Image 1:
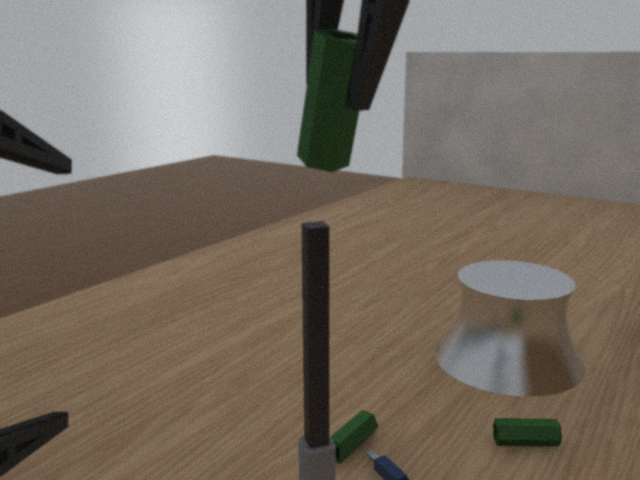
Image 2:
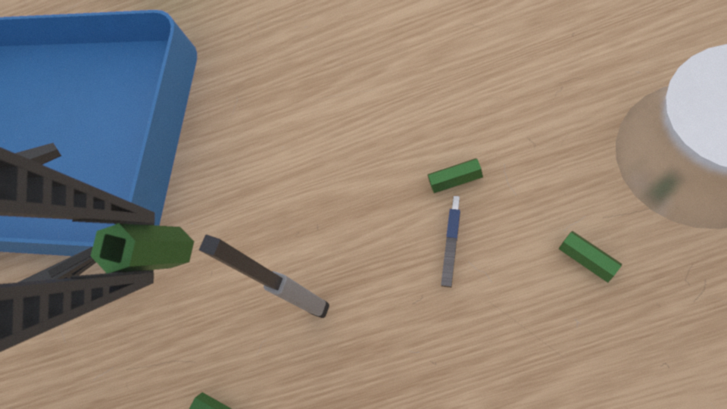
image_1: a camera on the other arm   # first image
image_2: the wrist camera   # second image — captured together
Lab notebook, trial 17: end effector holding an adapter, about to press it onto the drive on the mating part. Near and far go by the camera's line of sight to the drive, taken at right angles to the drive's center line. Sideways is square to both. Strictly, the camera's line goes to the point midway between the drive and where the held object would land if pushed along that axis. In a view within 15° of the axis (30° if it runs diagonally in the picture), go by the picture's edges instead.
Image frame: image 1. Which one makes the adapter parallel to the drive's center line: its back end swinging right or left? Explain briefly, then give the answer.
Leading end at (322, 161)
30 mm back along its center line: (342, 43)
If it were straight, that would be at (322, 38)
The difference has a component of 19.5 px right
At about 4.2 px/mm, that's 19.5 / 4.2 = 4.6 mm
Its back end leans asin(4.6 / 30) = 9° that way, so its leading end points left
Answer: Left
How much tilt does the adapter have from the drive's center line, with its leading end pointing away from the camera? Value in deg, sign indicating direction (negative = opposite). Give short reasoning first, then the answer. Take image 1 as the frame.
If it were straight, the adapter would be seen about 80° from end-on
It's seen about 68° from end-on
Its back end leans 80 - 68 = 12° towards the camera, so its leading end points away from the camera
Answer: 12
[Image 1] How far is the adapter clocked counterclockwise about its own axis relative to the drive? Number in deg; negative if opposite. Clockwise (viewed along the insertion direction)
4
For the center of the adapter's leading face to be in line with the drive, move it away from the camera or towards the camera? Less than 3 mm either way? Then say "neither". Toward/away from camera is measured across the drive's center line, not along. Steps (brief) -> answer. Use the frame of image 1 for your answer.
Image 1: leading end at (322, 161), drive at (315, 224)
Image 2: leading end at (175, 247), drive at (209, 244)
Let g be the gap along the axis, d the offset away from image 1's camera, and s the offset to the right in image 1
s ≈ 2.0 mm
In image 1 it looks 16.2 mm out along the axis: 0.96 g + 0.27 d = 16.2
In image 2 it looks 6.1 mm across the axis (down is positive): -0.99 d + 0.16 s = 6.1
Solving: g = 18.5 mm, d = -5.8 mm
Answer: Away
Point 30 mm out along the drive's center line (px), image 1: (314, 113)
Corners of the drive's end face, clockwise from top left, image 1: (300, 222), (322, 220), (330, 226), (307, 228)
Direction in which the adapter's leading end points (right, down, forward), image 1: [-0.15, 0.86, 0.49]
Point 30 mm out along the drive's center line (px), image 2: (165, 219)
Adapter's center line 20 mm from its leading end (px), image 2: (138, 248)
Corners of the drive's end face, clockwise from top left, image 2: (205, 233), (220, 238), (213, 255), (198, 250)
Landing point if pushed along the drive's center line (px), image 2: (202, 260)
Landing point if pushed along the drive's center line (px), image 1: (322, 230)
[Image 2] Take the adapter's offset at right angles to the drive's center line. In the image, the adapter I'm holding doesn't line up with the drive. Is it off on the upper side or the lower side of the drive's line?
lower
